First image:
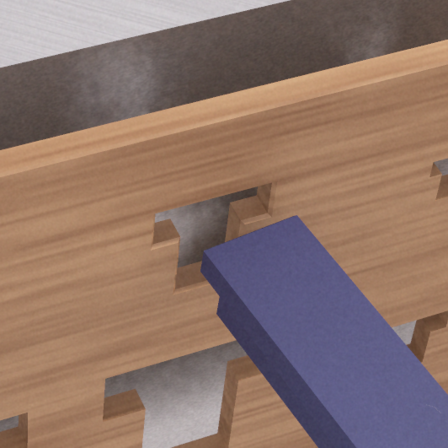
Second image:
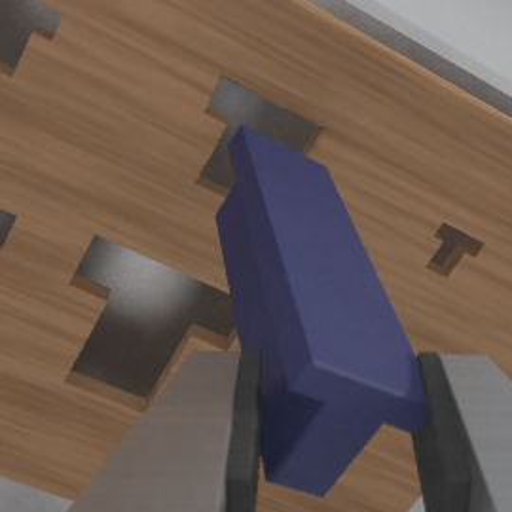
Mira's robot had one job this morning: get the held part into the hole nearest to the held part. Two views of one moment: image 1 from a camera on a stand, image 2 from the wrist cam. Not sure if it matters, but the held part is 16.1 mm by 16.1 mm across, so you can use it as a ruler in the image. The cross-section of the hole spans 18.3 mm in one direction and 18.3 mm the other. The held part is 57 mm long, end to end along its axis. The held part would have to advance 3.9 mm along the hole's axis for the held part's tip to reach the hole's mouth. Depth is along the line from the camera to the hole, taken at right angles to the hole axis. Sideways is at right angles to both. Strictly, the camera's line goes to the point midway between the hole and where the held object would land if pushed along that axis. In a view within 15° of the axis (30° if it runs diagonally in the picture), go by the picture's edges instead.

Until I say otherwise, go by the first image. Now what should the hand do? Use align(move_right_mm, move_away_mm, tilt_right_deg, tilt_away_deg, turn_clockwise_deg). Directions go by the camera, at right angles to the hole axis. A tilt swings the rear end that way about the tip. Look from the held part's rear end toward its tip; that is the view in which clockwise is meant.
align(-2.2, -4.0, -7, -4, -2)
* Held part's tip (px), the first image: (242, 268)
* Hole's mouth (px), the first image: (210, 242)
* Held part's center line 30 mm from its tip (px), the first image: (360, 417)
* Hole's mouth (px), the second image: (246, 151)
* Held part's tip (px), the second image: (258, 184)
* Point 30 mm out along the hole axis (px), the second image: (249, 235)
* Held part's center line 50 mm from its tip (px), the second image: (322, 397)
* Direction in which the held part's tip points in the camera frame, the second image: [-0.19, -0.49, 0.85]
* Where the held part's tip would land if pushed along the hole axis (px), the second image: (258, 175)
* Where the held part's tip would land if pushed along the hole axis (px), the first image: (231, 249)
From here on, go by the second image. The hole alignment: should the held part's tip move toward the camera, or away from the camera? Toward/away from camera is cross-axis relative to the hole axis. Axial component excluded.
Toward
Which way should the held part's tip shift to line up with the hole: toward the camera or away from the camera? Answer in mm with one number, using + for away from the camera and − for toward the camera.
-4.3
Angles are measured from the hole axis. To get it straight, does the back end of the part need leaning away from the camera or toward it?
Toward the camera
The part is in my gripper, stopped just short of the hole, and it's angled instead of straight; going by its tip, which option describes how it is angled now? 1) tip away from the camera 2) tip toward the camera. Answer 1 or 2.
2
